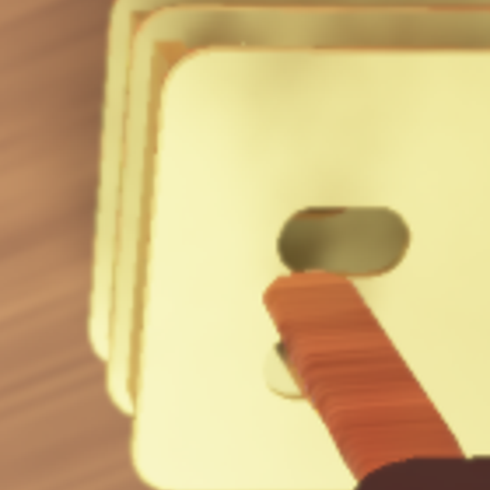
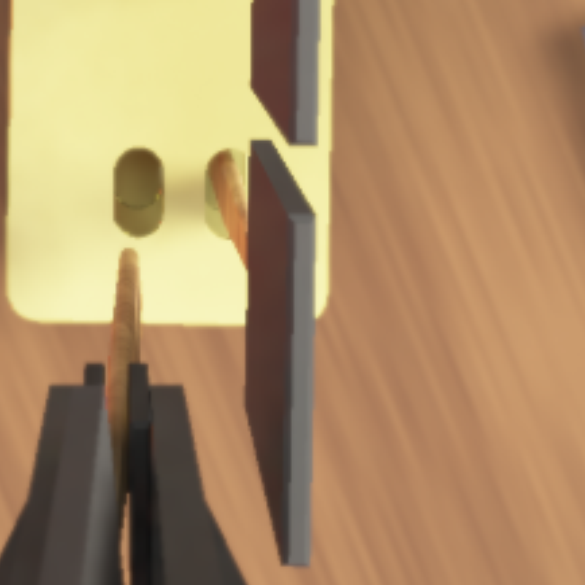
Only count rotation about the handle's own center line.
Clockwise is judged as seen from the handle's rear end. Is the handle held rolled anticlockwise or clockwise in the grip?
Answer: anticlockwise

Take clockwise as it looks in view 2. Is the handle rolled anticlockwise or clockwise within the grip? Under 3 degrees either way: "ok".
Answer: anticlockwise

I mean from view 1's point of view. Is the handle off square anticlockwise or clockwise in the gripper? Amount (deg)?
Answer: anticlockwise, 6 degrees
